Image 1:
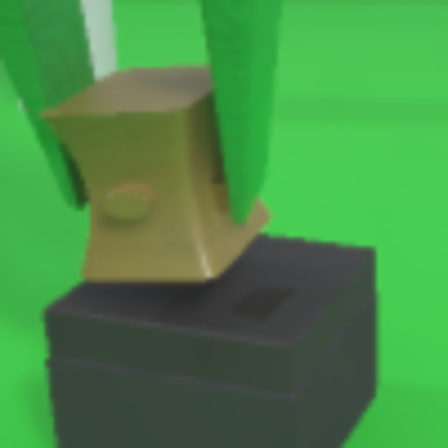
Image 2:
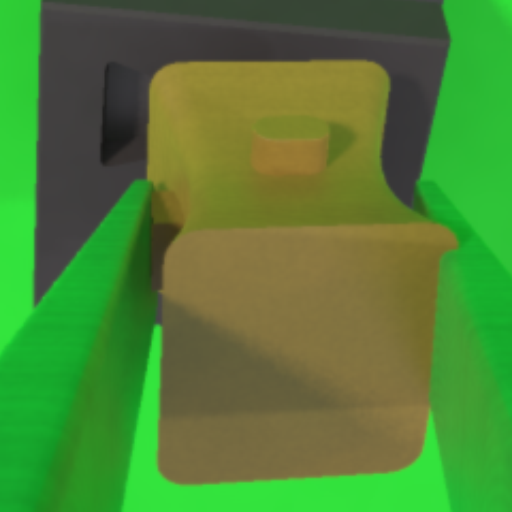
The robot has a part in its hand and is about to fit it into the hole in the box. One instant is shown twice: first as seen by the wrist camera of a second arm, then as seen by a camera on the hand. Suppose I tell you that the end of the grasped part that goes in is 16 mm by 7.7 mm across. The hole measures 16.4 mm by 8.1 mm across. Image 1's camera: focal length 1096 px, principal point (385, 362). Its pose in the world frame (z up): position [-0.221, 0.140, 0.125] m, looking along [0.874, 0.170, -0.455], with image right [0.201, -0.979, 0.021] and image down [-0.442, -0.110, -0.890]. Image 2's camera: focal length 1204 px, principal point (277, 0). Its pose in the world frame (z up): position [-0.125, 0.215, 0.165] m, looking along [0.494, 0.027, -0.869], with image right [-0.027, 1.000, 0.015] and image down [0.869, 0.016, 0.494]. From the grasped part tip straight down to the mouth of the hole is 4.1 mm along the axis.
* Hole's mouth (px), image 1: (260, 302)
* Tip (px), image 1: (185, 270)
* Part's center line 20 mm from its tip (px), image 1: (165, 172)
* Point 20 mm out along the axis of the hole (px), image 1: (257, 204)
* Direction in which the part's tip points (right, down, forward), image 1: [0.10, 0.88, 0.46]
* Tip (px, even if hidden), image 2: (258, 154)
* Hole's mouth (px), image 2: (134, 117)
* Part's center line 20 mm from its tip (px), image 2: (280, 256)
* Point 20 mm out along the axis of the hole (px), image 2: (118, 219)
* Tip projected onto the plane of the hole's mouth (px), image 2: (258, 134)
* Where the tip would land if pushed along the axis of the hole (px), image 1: (187, 290)
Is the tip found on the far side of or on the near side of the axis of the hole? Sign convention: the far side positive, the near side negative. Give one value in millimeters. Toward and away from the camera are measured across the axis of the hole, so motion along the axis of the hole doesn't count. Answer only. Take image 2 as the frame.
1
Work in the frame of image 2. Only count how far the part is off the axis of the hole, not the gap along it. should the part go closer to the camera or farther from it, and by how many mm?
closer to the camera, 1 mm
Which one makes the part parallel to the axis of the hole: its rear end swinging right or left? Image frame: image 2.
Left
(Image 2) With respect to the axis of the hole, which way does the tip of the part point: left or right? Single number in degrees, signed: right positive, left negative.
-7
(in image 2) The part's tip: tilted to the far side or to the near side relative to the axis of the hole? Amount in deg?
2 degrees to the far side
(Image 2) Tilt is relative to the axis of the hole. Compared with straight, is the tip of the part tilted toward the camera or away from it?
The tip is tilted 2° away from the camera.
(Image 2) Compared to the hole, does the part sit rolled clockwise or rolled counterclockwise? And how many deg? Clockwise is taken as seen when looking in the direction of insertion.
3 degrees counterclockwise
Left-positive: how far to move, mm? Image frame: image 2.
16 mm
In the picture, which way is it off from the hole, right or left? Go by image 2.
right
